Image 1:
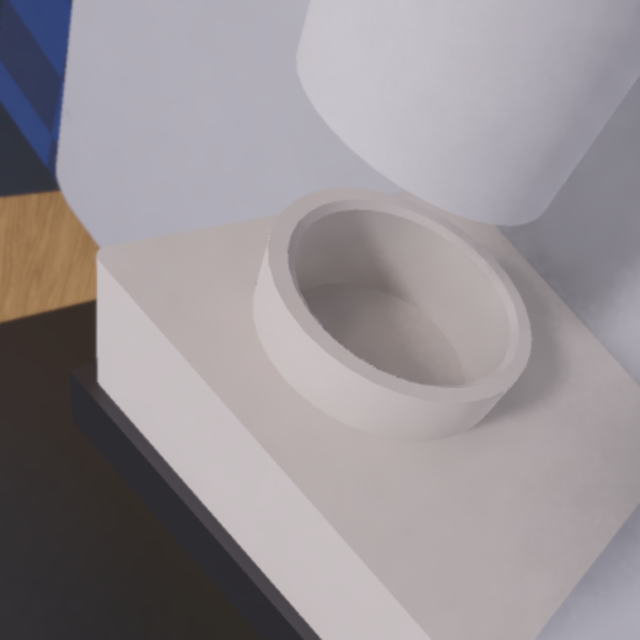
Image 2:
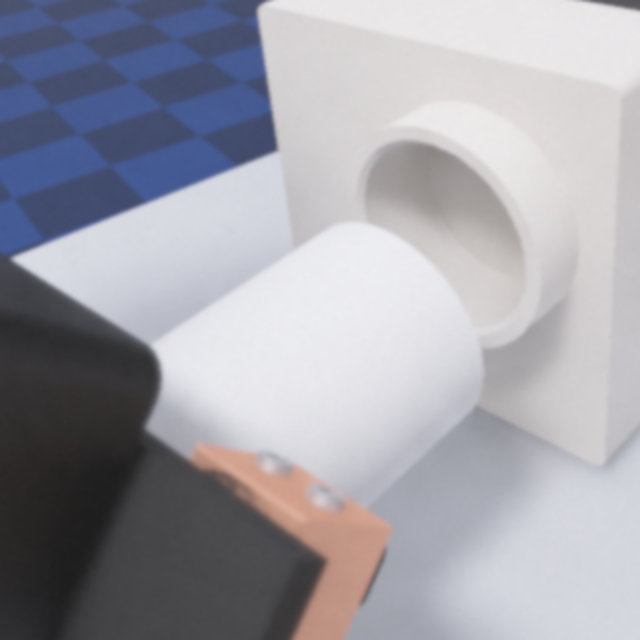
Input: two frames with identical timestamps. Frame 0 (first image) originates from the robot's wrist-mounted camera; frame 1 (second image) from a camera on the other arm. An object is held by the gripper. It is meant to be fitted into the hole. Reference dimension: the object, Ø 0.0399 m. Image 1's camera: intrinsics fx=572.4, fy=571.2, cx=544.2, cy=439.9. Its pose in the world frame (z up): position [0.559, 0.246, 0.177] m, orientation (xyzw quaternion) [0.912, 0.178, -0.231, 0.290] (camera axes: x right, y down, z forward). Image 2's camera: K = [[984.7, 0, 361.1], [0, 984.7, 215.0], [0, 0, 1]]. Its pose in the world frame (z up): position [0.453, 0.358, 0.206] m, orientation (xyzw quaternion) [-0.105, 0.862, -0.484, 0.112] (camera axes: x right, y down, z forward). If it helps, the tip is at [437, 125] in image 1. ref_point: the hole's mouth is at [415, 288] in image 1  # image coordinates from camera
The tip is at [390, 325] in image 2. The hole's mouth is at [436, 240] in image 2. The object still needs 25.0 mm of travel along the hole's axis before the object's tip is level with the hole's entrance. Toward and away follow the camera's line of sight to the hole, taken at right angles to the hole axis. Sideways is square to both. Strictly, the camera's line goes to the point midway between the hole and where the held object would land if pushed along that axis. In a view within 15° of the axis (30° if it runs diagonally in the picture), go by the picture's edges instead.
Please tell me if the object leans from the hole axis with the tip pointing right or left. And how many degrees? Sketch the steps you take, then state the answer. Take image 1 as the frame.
Tip at [437, 125]
10 mm back along its center line: [467, 62]
If it were straight, that would be at [466, 62]
The difference has a component of 0.5 px right
At about 7.98 px/mm, that's 0.5 / 7.98 = 0.1 mm
Its tail end leans asin(0.1 / 10) = 1° that way, so its tip points left
So: left, 1°

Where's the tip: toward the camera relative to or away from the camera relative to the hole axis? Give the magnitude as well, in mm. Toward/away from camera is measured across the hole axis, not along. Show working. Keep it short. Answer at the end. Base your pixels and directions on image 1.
Image 1: tip at [437, 125], hole at [415, 288]
Image 2: tip at [390, 325], hole at [436, 240]
Let g be the gap along the axis, d the offset away from image 1's camera, and s the offset to the right in image 1
s ≈ -8.4 mm
In image 1 it looks 22.5 mm out along the axis: 0.77 g + 0.64 d + 0.03 s = 22.5
In image 2 it looks 7.4 mm across the axis (down is positive): 0.97 d - 0.25 s = 7.4
Solving: g = 25.0 mm, d = 5.5 mm
So: away, 5.5 mm

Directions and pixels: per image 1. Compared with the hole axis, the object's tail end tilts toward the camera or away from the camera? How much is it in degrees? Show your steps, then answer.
If it were straight, the object would be seen about 64° from end-on
It's seen about 65° from end-on
Its tail end leans 65 - 64 = 1° away from the camera, so its tip points toward the camera
So: away, 1°
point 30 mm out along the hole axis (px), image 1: [495, 146]
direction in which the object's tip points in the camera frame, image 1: [-0.54, 0.50, 0.67]
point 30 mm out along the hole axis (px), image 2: [329, 316]
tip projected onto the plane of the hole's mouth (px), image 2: [477, 259]
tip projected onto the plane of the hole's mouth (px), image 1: [381, 246]

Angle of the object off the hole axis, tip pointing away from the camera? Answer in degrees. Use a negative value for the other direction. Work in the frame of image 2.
-1
